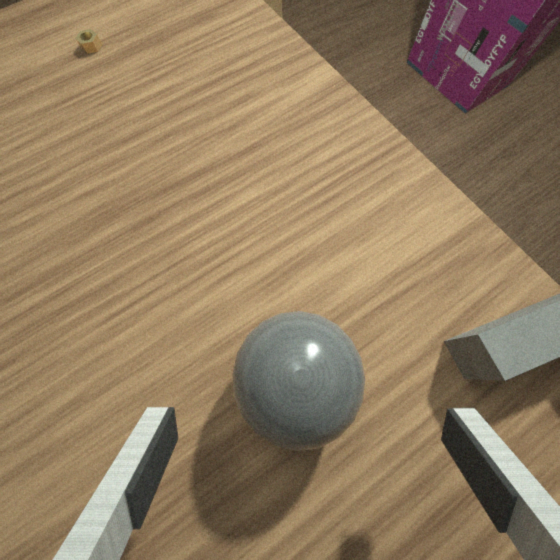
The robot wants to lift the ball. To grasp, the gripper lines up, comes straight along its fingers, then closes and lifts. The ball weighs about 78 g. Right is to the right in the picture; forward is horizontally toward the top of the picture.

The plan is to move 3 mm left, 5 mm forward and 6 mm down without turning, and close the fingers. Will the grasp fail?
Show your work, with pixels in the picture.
Open fingertips: [175, 407] and [426, 408]
Their height above the table: 50 mm
Way in: clear.
The fingers overlap it by 9 mm from their tips.
They meet a corner or a slope.
That's too steep for friction to hold.
Answer: Yes.

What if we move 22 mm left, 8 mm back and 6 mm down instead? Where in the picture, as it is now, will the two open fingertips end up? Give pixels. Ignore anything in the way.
[126, 441] and [383, 443]

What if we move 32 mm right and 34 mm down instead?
[265, 411] and [473, 412]

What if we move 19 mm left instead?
[129, 422] and [393, 423]
